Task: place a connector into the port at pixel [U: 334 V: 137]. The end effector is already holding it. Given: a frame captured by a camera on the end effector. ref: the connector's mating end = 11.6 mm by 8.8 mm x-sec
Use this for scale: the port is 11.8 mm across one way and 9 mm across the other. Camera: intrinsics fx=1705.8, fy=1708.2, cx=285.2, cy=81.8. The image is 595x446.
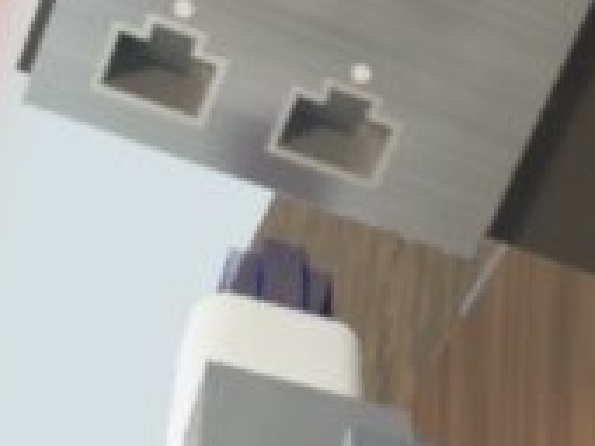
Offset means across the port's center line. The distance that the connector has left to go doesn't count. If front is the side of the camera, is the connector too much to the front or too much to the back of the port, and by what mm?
Too much to the back, 12.3 mm.
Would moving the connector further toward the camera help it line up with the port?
Yes
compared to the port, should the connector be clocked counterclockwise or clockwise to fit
clockwise
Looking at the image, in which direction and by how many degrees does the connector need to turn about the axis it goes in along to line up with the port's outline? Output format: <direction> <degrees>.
clockwise 5
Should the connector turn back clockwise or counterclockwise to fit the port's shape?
clockwise
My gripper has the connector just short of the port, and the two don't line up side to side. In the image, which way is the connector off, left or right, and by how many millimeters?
Left, 7.3 mm
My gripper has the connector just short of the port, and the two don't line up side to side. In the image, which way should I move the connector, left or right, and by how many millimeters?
Right, 7.3 mm
